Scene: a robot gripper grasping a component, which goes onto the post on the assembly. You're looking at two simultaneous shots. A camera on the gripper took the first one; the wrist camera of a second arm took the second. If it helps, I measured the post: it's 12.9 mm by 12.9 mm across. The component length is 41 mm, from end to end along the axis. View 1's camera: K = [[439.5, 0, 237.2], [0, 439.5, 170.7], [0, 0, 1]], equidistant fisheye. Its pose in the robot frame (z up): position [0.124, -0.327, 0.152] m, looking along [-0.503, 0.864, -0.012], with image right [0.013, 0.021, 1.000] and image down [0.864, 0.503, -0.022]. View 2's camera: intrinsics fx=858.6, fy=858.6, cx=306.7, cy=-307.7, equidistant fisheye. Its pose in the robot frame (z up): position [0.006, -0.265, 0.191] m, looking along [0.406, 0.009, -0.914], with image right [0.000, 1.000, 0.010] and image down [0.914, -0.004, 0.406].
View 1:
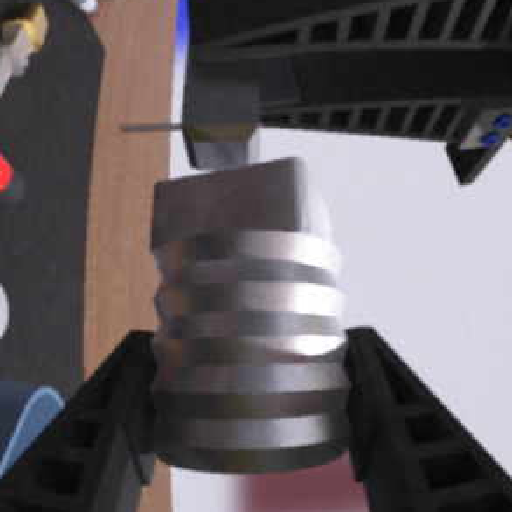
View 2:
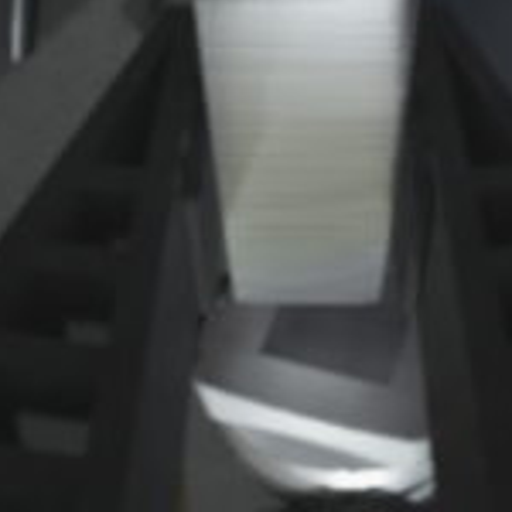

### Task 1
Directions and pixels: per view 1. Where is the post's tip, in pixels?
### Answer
(222, 156)
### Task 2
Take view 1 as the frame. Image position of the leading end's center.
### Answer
(247, 200)
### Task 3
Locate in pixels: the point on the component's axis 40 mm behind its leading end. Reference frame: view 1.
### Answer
(252, 447)
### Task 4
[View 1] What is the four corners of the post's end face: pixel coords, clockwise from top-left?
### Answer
(193, 142), (248, 141), (249, 169), (198, 170)
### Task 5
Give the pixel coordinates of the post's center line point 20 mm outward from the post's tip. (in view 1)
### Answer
(221, 270)
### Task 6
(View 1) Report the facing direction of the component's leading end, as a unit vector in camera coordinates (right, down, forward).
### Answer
[-0.01, -0.88, 0.47]
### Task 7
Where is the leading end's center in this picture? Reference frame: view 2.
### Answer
(343, 316)
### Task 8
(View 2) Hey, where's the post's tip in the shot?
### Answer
(307, 255)
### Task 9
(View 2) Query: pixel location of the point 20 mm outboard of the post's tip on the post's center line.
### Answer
(307, 330)
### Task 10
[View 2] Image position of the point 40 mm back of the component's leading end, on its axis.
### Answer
(345, 424)
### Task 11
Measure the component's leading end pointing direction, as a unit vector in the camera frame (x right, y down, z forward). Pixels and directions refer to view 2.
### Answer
[-0.04, -0.91, -0.41]
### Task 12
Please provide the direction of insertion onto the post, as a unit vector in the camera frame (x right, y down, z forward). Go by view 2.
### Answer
[0.00, -0.91, -0.41]
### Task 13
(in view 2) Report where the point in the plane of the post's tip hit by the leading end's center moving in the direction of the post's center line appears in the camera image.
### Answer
(345, 290)
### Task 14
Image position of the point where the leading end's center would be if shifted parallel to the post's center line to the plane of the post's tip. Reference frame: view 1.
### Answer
(247, 167)
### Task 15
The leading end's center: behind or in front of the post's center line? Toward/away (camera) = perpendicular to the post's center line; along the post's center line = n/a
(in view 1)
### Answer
behind
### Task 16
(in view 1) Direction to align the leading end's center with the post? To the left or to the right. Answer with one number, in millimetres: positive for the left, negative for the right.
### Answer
4.3
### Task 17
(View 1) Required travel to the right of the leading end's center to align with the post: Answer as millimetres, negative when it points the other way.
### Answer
-4.3
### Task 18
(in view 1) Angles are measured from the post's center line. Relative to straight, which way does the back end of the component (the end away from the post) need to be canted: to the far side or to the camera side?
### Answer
Camera side
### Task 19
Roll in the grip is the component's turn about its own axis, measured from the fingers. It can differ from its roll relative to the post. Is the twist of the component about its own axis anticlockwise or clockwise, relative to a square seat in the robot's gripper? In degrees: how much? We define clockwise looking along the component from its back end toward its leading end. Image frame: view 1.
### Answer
anticlockwise, 18.4°
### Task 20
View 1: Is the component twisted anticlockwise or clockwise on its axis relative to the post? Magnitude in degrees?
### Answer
anticlockwise, 18.4°
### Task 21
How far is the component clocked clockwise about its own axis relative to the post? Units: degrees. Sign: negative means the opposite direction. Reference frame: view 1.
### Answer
-18.4
